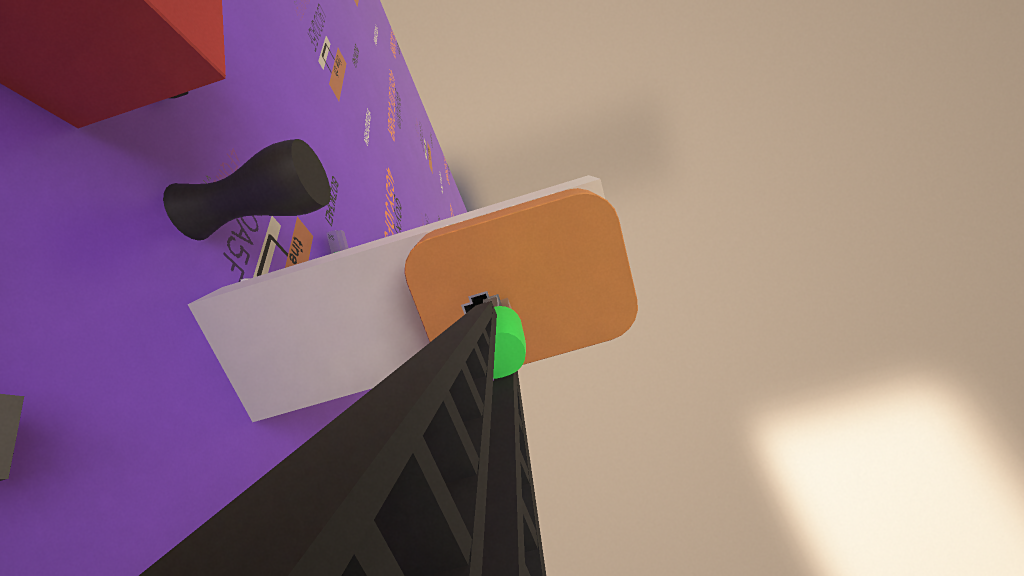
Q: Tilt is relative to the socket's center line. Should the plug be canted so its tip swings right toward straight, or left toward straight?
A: Right
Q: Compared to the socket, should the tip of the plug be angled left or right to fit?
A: Right.
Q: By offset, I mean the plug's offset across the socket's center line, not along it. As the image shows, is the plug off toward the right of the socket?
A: Yes
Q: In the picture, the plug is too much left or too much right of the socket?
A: Too much right
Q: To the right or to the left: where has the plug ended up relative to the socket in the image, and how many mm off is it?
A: To the right, 4.1 mm
